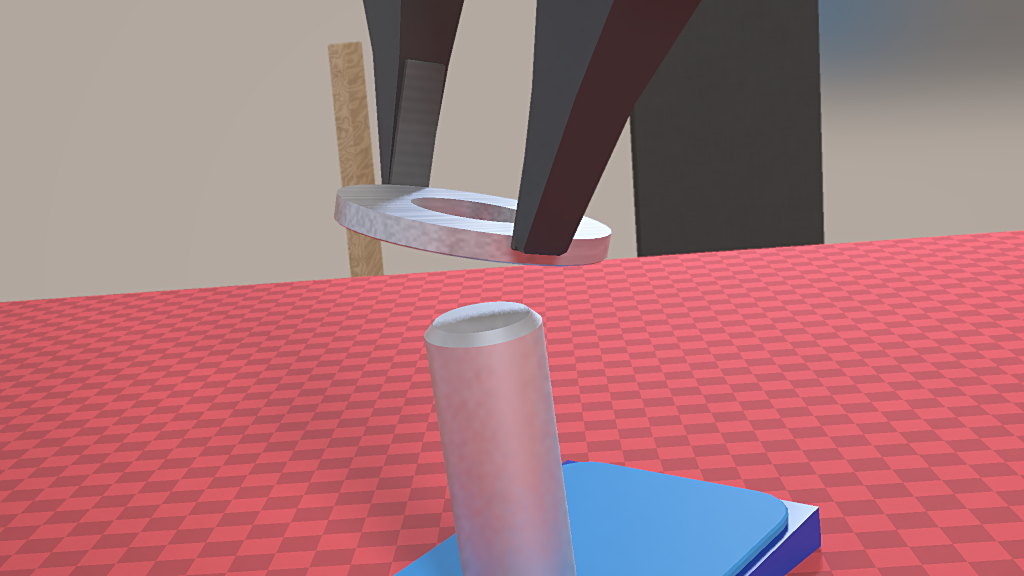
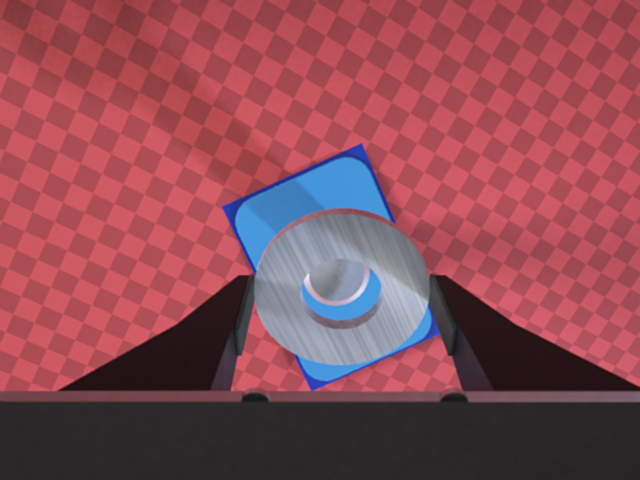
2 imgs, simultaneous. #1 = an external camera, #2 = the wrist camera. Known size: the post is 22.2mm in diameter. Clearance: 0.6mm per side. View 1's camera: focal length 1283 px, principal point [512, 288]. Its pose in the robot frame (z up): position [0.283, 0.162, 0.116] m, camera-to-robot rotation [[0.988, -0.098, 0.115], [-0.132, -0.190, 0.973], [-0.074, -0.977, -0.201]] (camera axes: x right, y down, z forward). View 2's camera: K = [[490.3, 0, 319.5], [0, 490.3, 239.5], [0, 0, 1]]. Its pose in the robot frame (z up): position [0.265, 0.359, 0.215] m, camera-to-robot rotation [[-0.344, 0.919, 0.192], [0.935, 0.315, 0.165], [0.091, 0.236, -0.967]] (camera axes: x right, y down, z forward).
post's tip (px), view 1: [481, 317]
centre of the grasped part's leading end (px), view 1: [471, 235]
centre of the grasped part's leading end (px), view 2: [341, 286]
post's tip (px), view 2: [336, 274]
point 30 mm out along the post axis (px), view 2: [346, 298]
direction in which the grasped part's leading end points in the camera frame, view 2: [0.00, -0.43, 0.90]
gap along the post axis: 15.6 mm
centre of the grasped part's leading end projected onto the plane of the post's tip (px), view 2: [336, 275]
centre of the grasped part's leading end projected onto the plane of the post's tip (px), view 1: [483, 316]
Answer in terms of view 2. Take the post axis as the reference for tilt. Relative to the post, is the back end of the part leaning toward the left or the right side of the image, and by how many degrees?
Toward the left side, 3.1 degrees
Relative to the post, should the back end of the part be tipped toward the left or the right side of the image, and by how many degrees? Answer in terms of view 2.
Toward the right side, 3.1 degrees
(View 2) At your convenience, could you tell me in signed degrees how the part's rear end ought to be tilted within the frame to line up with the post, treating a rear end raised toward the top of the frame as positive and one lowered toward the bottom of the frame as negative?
+16.6°
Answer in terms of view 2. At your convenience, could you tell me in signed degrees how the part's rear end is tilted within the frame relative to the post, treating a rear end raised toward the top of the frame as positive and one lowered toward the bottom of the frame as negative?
-16.6°
